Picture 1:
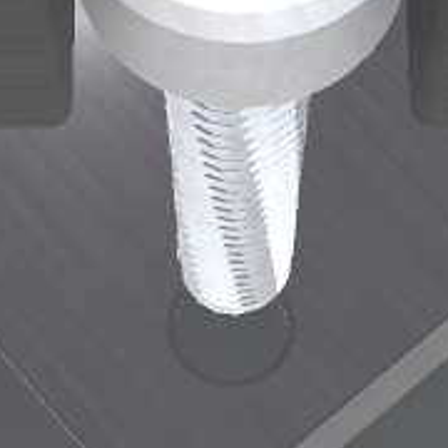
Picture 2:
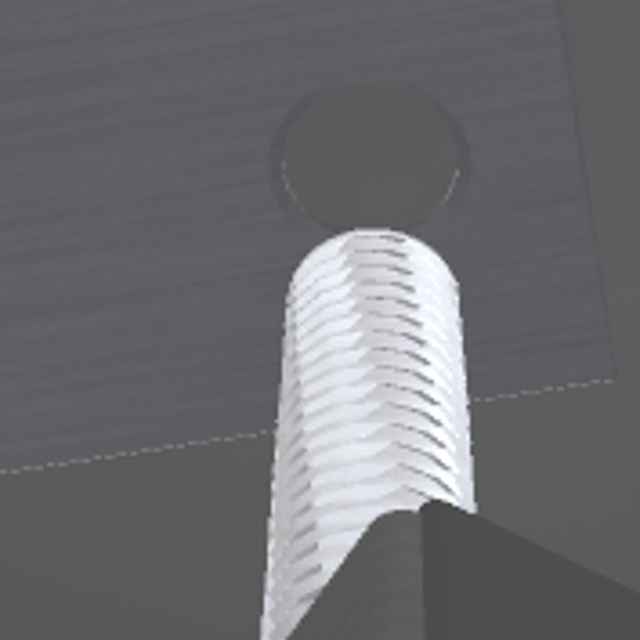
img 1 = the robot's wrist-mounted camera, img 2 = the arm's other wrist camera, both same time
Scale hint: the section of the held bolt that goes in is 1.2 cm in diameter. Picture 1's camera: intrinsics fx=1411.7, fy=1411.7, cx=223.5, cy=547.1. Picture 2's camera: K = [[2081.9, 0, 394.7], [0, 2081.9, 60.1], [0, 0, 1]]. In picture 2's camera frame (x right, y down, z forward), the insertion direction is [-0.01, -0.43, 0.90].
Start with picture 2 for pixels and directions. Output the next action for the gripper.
It's lined up and straight, so slide it straight in.
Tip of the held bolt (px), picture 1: [234, 263]
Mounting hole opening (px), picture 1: [231, 325]
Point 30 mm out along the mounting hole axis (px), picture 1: [232, 220]
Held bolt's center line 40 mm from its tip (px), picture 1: [238, 64]
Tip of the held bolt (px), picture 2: [373, 300]
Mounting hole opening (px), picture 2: [370, 167]
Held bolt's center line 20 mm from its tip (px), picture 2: [372, 480]
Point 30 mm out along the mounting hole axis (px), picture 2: [370, 392]
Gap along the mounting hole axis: 19.3 mm
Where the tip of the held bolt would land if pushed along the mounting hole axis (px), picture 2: [372, 165]
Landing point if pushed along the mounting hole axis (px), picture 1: [233, 325]
